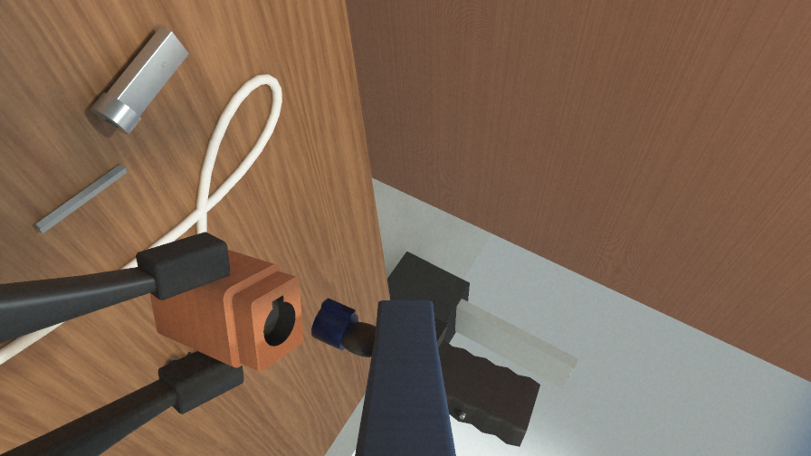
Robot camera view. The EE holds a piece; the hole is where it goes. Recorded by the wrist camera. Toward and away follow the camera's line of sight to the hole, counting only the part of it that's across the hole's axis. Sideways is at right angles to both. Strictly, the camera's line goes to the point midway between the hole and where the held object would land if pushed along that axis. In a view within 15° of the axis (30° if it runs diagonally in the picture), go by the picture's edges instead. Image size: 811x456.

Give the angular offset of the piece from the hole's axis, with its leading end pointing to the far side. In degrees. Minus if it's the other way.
-16

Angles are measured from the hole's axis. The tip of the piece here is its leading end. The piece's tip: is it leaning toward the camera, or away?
toward

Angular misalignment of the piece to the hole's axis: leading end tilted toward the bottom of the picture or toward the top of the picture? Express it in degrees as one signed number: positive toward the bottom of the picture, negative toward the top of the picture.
-4

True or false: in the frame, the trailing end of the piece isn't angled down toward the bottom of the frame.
False

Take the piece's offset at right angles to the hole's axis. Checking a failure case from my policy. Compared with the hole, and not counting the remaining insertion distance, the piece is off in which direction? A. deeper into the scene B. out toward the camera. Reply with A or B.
A

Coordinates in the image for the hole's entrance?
(280, 324)

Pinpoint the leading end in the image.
(320, 319)

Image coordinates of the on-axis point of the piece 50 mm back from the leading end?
(488, 395)

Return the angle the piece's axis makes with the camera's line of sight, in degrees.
72°

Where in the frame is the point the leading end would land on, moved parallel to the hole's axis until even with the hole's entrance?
(310, 316)

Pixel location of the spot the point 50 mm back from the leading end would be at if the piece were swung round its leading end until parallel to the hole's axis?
(484, 377)
